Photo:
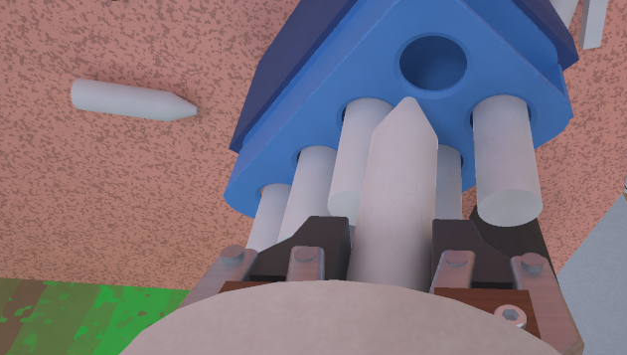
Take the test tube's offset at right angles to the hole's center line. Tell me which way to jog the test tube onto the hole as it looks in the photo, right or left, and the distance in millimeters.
Right, 7.3 millimeters

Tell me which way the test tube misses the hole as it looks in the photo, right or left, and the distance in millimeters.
Left, 7.3 millimeters

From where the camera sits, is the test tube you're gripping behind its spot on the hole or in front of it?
Behind

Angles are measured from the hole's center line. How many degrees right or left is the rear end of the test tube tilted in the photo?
1.6° left.

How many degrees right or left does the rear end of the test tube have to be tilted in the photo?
1.6° right.

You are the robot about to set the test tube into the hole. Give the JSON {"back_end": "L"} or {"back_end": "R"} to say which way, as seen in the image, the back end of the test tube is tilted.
{"back_end": "L"}
